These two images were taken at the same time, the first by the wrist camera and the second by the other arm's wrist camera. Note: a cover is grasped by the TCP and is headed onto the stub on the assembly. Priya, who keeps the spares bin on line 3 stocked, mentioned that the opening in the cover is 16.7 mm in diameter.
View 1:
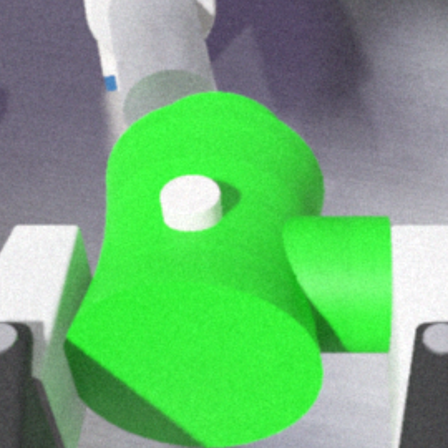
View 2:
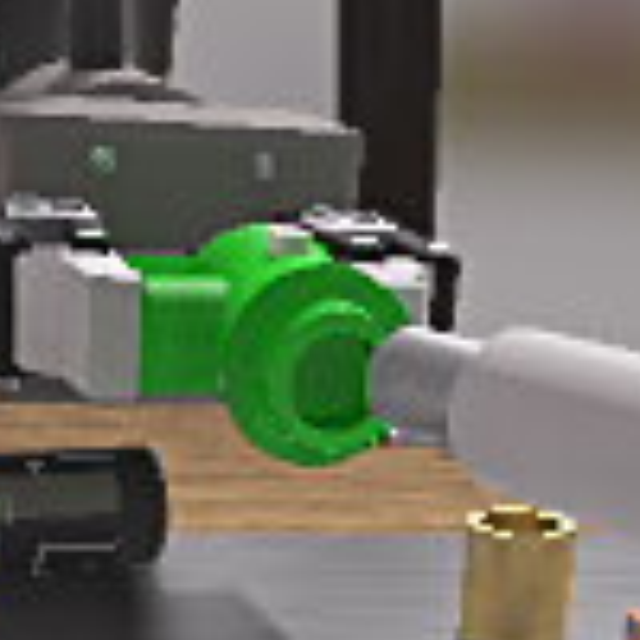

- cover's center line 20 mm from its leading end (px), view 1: [211, 232]
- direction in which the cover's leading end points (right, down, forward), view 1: [0.00, -0.74, 0.68]
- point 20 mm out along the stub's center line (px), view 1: [188, 190]
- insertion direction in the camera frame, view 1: [-0.23, -0.77, 0.60]
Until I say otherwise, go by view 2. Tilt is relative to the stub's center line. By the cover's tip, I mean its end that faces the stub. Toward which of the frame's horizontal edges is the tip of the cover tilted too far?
Toward the bottom edge
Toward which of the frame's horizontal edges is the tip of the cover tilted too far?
Toward the bottom edge
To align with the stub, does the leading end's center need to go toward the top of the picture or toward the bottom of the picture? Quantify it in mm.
up, 3.8 mm
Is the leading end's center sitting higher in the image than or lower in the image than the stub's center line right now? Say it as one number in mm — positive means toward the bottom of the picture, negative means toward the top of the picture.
3.8
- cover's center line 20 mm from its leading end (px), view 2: [302, 353]
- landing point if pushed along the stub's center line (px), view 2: [371, 393]
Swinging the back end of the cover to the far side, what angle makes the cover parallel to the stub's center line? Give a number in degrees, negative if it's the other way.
-11
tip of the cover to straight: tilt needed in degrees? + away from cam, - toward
+11°
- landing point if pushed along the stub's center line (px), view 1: [212, 112]
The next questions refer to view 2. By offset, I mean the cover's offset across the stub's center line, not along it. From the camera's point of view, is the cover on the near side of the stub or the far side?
The near side.
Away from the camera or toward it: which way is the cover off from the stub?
toward
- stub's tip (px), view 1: [171, 109]
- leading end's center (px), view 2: [338, 383]
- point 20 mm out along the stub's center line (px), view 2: [341, 359]
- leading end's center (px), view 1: [221, 151]
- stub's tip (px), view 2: [407, 379]
